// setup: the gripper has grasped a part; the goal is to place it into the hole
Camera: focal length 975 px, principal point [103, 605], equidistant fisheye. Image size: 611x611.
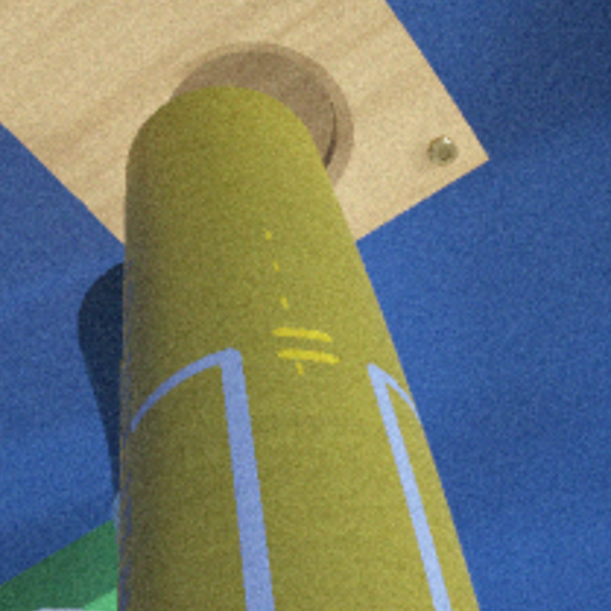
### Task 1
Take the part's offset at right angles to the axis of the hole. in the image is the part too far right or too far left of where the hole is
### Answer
too far left

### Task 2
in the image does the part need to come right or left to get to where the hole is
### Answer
right

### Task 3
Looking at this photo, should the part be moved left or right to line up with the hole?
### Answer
It should be moved right.
